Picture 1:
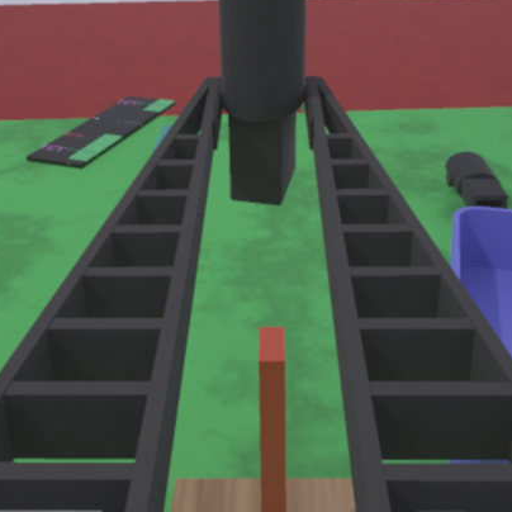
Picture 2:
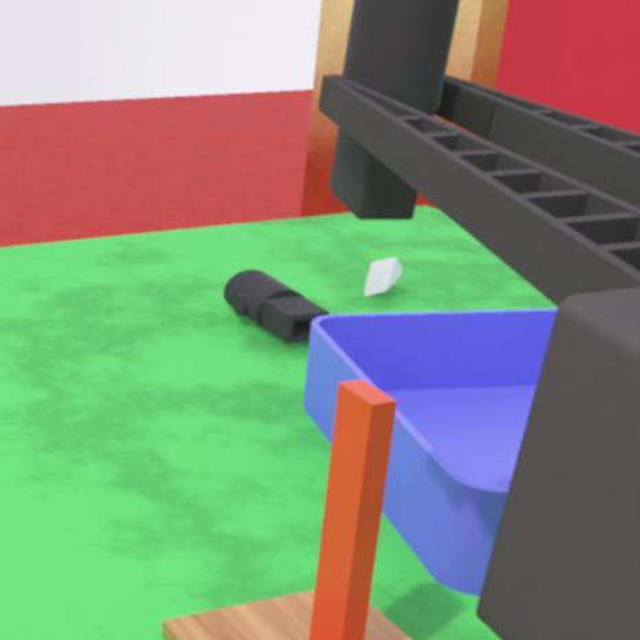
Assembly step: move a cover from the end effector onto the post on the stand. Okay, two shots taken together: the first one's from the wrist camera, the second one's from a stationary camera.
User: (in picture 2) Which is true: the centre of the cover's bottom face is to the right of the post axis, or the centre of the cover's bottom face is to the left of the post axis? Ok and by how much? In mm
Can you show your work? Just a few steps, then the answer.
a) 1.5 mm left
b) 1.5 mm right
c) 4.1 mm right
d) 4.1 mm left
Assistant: Lower end at (369, 204), post at (367, 391)
Gap along the axis ≈ 37.7 mm
Pushed straight on, it lands at (348, 383)
Its miss has a component of 20.2 px left
Scale that way ≈ 4.89 px/mm
Offset = 20.2 / 4.89 = 4.1 mm
Final answer: d
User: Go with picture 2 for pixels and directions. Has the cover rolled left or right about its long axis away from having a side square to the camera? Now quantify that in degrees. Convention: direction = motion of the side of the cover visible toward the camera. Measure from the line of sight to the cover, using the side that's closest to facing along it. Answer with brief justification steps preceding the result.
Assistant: Across its lower end, its midline runs from (341, 204) to (396, 204)
Square to the camera, that would run from (340, 200) to (398, 208)
So it's rolled about 23° right
Final answer: Right, 23°
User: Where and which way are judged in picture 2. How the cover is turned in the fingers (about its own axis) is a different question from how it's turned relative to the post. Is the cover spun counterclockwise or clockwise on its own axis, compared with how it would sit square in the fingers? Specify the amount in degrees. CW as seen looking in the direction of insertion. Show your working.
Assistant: Across its lower end, its midline runs from (341, 204) to (396, 204)
Square in the fingers, that would run from (344, 206) to (394, 202)
So it's rolled about 12° clockwise
Final answer: Clockwise, 12°
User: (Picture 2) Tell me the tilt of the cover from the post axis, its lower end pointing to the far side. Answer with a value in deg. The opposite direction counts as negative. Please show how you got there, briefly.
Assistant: If it were straight, the cover would be seen about 77° from end-on
It's seen about 73° from end-on
Its top leans 77 - 73 = 4° to the near side, so its lower end points to the far side
Final answer: 4
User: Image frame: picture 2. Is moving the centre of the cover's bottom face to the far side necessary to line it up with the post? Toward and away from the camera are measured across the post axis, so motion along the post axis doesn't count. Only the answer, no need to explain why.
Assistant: No
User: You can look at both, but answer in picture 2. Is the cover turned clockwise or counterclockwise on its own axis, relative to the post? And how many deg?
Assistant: Clockwise, 12°
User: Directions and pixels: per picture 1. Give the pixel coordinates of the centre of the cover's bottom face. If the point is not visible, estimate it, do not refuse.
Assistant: (264, 183)
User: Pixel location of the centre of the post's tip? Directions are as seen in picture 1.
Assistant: (271, 343)
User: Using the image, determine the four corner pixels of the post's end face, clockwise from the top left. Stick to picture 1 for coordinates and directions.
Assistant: (259, 326), (284, 326), (285, 360), (258, 361)
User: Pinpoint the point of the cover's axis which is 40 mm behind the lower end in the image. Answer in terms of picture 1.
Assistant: (262, 13)
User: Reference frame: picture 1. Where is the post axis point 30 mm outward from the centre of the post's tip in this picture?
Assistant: (270, 225)
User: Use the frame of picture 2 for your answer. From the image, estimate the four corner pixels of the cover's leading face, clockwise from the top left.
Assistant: (327, 189), (380, 189), (414, 220), (357, 220)
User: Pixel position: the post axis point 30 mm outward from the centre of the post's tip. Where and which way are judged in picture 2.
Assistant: (385, 249)
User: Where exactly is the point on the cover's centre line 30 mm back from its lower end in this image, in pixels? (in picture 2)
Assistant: (397, 46)
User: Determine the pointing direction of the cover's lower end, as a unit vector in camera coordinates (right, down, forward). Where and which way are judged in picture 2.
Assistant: [-0.07, 0.85, 0.52]
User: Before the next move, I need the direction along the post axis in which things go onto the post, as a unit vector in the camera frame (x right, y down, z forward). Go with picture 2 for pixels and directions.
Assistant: [-0.03, 0.89, 0.45]
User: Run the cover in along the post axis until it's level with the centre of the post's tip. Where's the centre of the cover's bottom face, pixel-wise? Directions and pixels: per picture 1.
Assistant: (266, 329)
